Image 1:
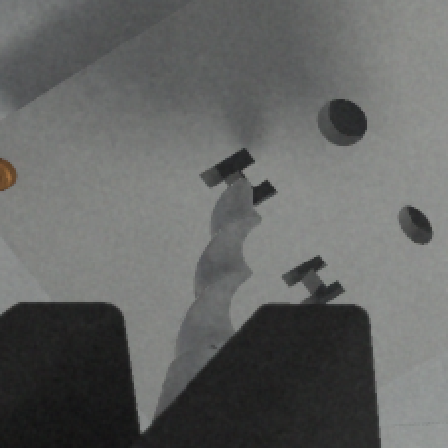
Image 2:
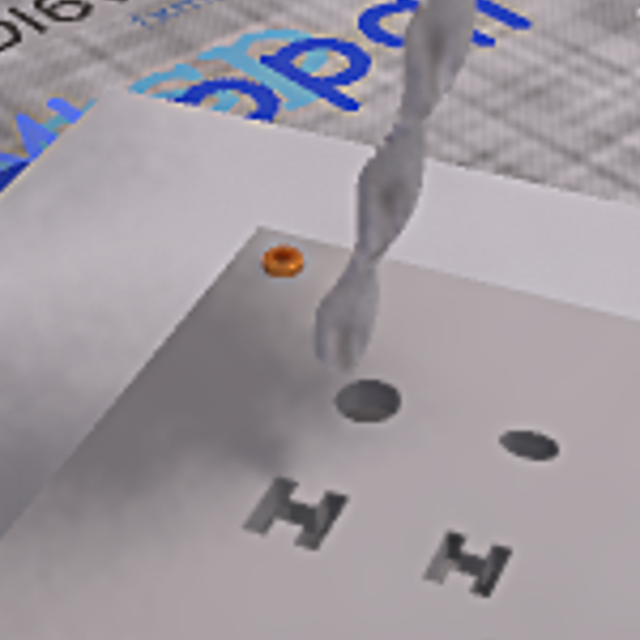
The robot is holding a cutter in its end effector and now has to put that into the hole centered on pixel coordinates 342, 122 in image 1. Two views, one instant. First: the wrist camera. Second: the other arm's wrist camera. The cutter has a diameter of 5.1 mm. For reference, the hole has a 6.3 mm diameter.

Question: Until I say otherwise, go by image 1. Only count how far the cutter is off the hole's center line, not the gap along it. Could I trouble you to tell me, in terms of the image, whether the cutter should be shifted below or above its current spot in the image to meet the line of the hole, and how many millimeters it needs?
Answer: Above, 5.0 mm

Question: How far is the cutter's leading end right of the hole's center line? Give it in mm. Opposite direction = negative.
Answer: -7.4

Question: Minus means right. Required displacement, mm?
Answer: -7.4 mm

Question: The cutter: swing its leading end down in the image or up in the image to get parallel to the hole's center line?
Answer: down

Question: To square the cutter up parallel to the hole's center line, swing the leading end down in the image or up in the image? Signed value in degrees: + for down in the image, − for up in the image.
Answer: +2

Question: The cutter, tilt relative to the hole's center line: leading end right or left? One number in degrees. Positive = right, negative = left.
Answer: -21

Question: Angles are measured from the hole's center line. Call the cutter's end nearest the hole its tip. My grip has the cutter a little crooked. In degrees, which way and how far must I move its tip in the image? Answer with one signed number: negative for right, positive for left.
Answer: -21°
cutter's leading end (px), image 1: [242, 197]
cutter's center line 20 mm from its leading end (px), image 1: [223, 278]
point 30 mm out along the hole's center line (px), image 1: [224, 222]
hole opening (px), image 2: [368, 401]
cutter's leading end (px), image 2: [331, 360]
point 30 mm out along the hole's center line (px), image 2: [364, 127]
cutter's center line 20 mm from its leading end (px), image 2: [401, 149]
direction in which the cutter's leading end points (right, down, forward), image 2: [-0.31, 0.82, 0.48]
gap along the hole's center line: 12.1 mm
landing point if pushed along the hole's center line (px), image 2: [335, 462]
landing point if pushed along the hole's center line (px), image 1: [287, 160]

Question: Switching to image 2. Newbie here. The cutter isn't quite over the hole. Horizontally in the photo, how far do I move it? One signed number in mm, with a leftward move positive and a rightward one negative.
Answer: -3.2 mm

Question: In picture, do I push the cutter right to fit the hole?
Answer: Yes
